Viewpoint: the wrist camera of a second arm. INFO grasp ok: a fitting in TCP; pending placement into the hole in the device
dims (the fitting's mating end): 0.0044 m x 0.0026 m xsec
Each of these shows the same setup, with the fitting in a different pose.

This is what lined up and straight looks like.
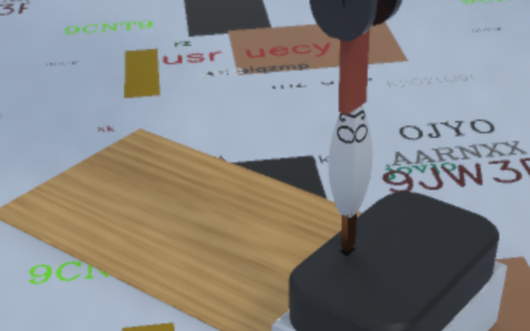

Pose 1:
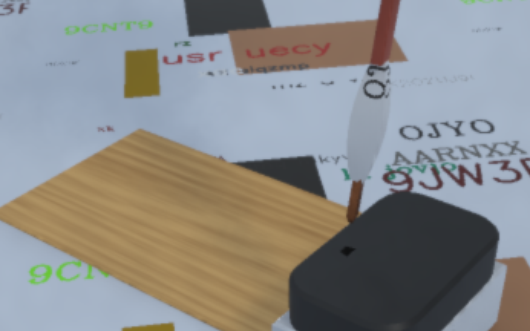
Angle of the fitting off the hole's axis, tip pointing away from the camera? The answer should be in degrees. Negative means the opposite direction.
-8
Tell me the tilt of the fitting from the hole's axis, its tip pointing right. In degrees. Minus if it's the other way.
-7
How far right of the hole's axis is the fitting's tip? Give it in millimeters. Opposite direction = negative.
0.7
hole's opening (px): (347, 250)
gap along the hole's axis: 11.0 mm

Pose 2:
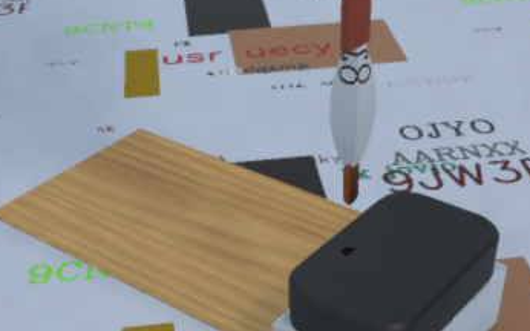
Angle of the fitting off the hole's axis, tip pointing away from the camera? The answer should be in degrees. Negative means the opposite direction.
-1
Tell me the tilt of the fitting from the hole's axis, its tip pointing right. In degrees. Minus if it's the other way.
0
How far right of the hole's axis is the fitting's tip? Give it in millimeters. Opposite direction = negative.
0.1
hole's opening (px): (347, 250)
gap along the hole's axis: 16.2 mm

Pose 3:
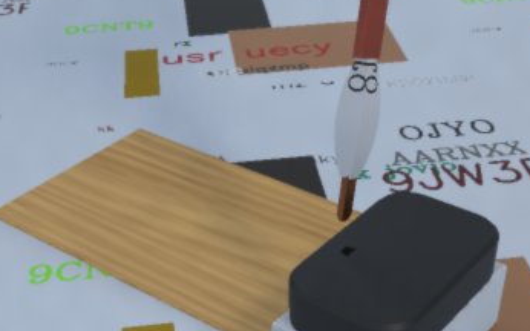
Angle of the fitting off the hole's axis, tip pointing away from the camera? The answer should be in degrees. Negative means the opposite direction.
-18
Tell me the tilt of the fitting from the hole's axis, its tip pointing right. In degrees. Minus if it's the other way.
-6
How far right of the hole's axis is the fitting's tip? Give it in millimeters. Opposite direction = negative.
-1.7
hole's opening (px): (347, 250)
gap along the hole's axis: 8.2 mm

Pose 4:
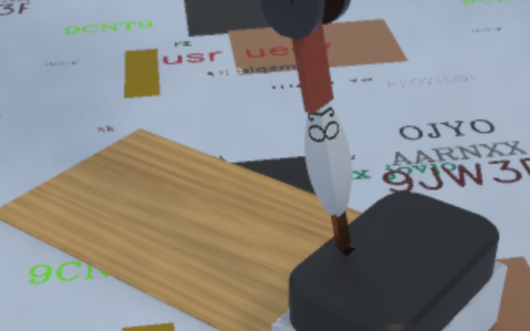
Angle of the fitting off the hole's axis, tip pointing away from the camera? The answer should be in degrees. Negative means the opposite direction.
-2
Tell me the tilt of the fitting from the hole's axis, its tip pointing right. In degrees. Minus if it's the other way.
9
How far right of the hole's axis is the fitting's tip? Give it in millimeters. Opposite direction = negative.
-1.1
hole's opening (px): (347, 250)
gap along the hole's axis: 1.1 mm

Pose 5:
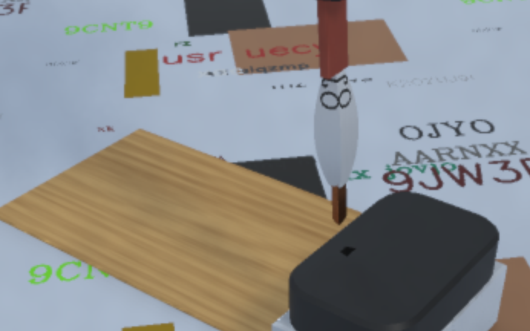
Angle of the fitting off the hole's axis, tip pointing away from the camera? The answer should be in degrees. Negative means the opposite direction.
-1
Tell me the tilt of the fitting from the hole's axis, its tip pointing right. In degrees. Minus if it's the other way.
3
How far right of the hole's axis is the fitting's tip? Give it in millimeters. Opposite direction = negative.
-2.6
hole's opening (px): (347, 250)
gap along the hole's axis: 8.5 mm

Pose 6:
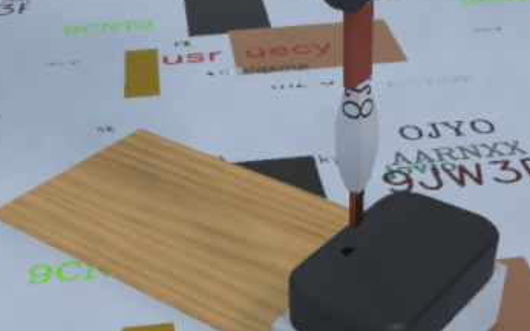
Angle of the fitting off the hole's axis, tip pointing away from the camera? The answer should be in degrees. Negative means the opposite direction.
2
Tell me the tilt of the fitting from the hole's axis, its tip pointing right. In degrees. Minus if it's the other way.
1
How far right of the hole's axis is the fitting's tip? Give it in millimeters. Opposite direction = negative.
2.1
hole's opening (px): (347, 250)
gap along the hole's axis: 6.4 mm

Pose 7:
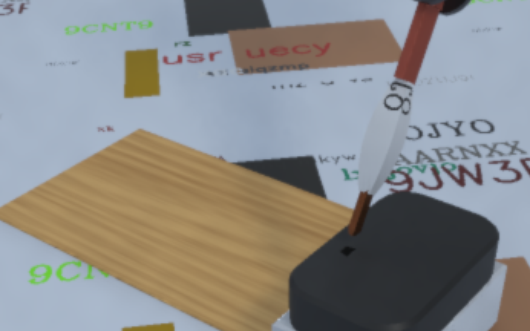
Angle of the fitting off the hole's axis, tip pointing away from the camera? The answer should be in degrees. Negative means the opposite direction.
-27
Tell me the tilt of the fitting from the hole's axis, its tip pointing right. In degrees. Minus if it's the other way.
-16
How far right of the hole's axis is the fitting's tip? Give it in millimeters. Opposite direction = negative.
1.2
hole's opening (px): (347, 250)
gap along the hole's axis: 3.5 mm
